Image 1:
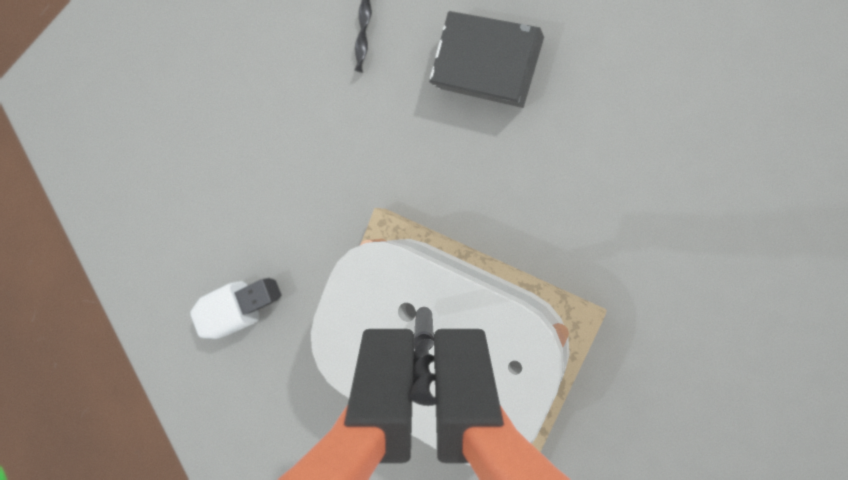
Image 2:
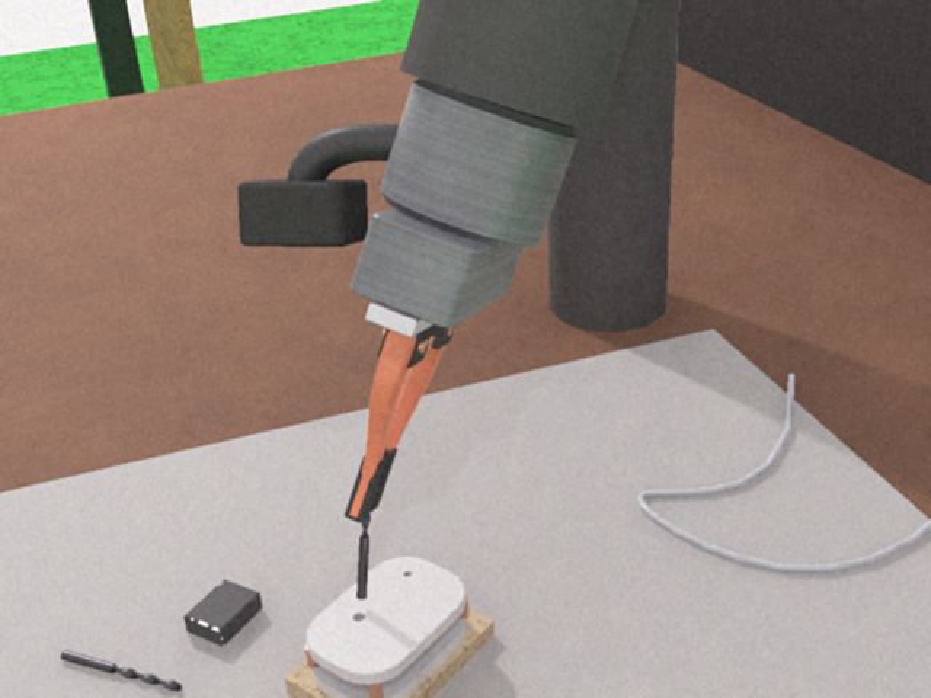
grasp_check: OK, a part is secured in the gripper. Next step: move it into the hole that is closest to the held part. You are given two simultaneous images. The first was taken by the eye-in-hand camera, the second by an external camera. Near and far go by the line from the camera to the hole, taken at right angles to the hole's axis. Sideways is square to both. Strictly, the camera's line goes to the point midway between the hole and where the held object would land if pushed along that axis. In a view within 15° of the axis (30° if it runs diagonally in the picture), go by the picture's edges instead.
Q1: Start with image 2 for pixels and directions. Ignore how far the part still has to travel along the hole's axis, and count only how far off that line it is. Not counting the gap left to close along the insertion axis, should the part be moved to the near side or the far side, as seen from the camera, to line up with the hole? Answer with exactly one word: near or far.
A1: near
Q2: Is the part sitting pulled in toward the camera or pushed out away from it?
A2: Pushed out away from the camera, 5.8 mm.
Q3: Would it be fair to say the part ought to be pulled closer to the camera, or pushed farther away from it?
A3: pulled
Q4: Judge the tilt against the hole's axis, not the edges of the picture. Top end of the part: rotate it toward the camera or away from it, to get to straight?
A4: Toward
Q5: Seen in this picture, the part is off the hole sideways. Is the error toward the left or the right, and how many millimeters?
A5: Toward the right, 2.0 mm
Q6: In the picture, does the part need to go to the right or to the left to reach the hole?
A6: It needs to go to the left.
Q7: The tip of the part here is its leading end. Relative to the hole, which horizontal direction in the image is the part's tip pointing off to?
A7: Left
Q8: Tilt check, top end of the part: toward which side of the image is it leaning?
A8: Right
